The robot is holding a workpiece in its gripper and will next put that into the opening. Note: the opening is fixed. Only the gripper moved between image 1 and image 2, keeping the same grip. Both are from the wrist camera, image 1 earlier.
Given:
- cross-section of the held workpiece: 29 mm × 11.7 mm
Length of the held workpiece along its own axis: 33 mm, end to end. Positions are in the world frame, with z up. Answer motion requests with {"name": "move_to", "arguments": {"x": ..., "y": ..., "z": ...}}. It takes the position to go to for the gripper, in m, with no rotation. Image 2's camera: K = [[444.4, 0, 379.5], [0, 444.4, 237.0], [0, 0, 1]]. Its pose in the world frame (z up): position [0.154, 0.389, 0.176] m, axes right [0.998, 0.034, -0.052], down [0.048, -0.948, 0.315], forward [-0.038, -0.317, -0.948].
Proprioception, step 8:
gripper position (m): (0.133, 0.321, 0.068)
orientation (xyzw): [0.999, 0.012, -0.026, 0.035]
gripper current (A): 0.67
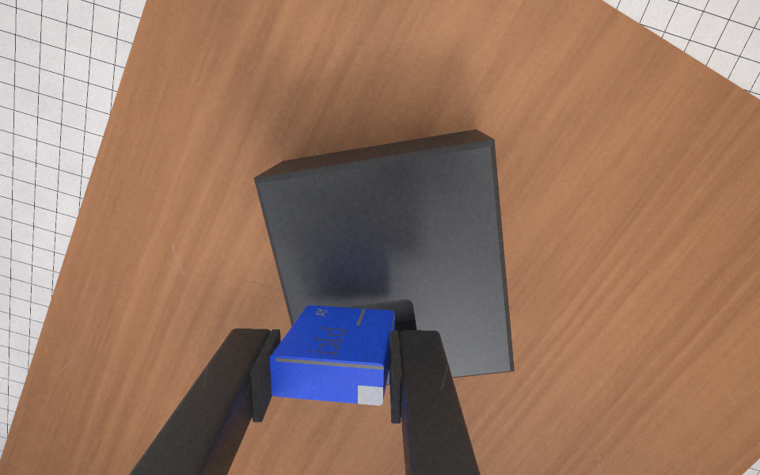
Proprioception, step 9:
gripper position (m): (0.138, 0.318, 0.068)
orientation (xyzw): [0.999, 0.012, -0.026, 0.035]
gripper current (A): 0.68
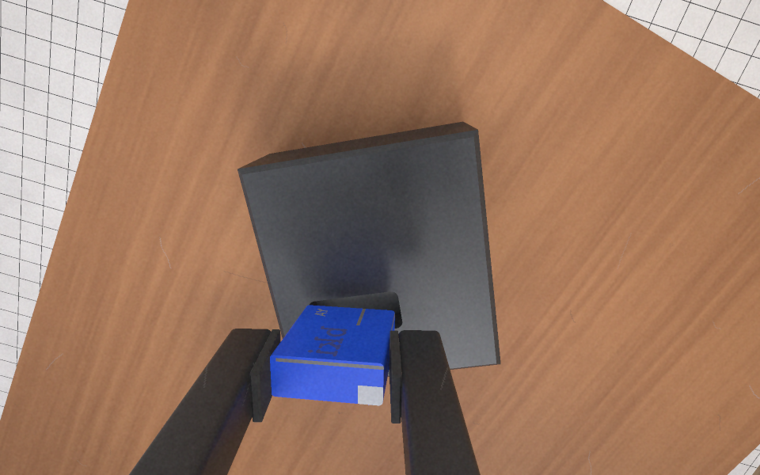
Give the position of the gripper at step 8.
(0.133, 0.321, 0.068)

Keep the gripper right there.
{"name": "move_to", "arguments": {"x": 0.138, "y": 0.318, "z": 0.068}}

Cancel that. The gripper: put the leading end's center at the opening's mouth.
{"name": "move_to", "arguments": {"x": 0.139, "y": 0.315, "z": 0.057}}
